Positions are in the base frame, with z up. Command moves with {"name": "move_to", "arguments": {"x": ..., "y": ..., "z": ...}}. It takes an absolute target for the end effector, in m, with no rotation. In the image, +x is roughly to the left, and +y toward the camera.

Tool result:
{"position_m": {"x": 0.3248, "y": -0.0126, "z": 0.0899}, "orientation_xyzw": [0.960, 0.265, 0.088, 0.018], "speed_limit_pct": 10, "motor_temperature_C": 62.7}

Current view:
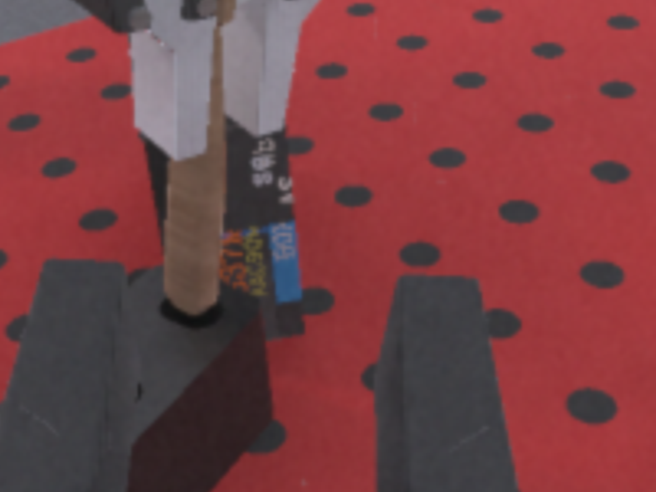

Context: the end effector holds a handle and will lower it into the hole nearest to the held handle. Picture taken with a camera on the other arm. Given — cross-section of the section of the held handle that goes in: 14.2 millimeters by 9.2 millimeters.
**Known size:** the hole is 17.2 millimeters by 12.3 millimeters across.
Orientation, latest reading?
[0.960, 0.265, 0.088, 0.018]

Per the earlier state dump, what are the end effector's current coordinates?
{"x": 0.3248, "y": -0.0126, "z": 0.0899}
